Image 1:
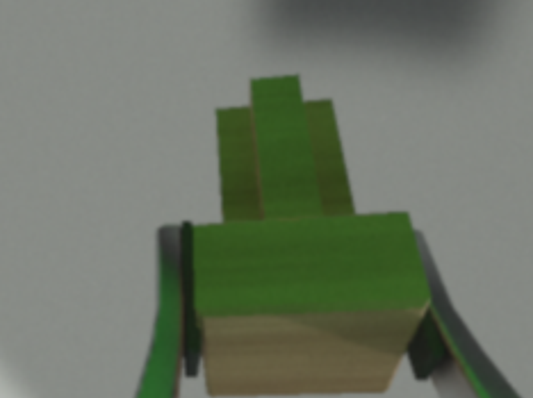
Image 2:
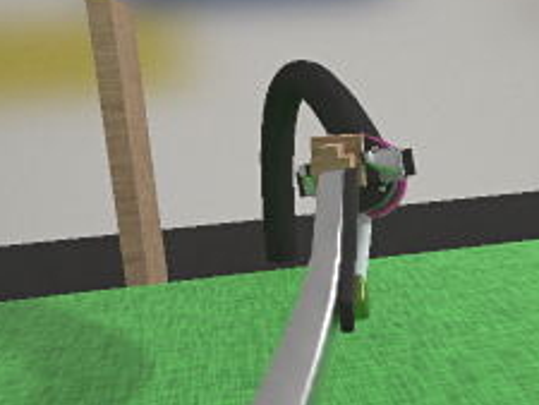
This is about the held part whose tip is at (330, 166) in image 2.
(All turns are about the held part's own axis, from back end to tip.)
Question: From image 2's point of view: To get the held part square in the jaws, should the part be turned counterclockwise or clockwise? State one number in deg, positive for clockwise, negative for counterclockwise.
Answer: -8
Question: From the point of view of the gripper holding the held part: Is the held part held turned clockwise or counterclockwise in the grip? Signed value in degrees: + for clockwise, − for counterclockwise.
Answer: -8
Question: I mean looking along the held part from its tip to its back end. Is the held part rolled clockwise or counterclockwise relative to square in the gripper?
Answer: Clockwise
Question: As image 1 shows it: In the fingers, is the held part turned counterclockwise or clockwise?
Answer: Counterclockwise
